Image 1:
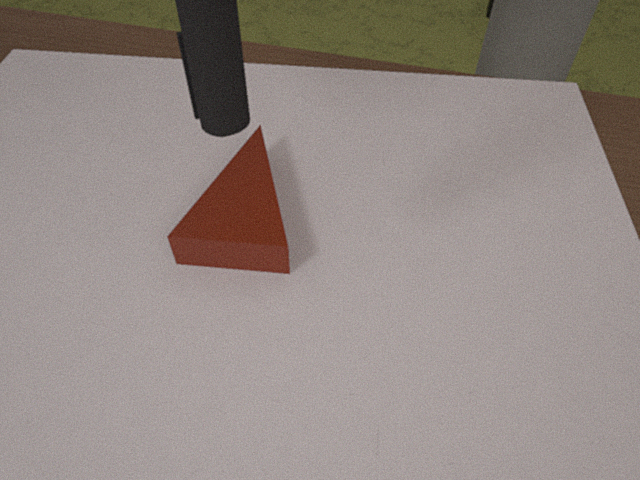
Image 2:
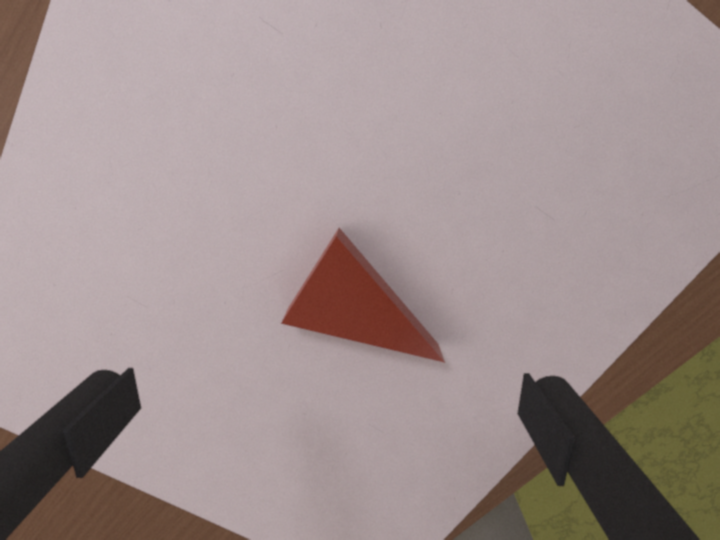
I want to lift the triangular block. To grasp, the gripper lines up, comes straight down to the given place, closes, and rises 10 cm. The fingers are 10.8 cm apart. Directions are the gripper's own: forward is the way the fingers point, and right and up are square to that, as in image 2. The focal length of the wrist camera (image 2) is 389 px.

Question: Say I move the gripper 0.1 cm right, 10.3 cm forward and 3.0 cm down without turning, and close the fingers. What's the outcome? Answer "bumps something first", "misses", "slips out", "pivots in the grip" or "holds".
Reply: holds

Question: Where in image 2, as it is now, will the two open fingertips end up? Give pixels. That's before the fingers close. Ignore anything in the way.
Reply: (250, 322) and (443, 324)

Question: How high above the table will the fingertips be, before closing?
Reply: 1.4 cm

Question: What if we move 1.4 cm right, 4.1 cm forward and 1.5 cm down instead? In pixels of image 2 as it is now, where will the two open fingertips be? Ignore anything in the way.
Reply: (236, 359) and (510, 363)

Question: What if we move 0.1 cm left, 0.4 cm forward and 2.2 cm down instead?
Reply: (155, 440) and (501, 445)
